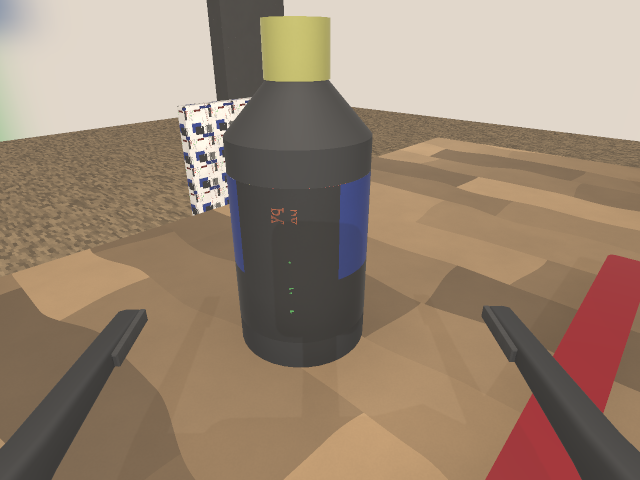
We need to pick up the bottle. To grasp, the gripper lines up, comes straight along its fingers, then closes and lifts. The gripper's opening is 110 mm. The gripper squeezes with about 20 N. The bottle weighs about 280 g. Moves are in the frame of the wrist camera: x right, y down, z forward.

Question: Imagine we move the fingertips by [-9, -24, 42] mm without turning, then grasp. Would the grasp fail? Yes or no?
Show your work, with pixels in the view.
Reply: Open fingertips: [167, 240] and [422, 237]
Their height above the table: 65 mm
Way in: clear.
The fingers overlap it by 8 mm from their tips.
They meet a corner or a slope.
That's too steep for friction to hold.
Answer: Yes
